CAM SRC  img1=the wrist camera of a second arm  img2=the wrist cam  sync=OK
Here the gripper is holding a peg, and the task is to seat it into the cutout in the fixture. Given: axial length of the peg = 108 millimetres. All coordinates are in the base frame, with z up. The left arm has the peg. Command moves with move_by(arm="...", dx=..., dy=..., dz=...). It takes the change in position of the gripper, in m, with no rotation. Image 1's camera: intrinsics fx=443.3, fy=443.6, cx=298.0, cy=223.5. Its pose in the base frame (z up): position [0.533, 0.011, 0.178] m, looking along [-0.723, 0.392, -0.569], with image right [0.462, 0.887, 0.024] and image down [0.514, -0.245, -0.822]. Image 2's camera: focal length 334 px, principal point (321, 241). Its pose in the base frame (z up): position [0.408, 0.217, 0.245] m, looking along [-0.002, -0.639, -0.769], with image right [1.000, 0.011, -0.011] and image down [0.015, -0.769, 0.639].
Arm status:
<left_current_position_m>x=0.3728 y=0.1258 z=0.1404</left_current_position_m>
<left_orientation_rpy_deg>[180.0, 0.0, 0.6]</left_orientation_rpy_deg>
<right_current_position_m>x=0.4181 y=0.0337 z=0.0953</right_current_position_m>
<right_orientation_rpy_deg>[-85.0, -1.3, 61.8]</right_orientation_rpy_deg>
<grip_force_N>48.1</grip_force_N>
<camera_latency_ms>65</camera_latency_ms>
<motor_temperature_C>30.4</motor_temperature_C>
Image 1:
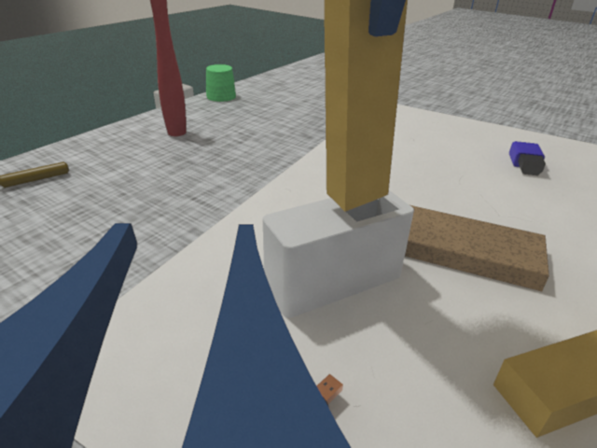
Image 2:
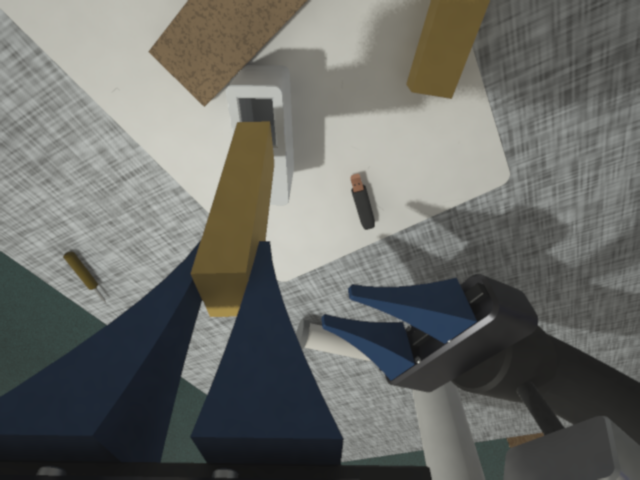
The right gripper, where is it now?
x=0.4181 y=0.0337 z=0.0953

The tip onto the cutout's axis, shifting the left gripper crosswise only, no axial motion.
move_by(arm="left", dx=0.0002, dy=0.0087, dz=0.0000)

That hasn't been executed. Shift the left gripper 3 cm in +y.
move_by(arm="left", dx=0.0000, dy=0.0300, dz=0.0000)

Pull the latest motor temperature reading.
30.4 C
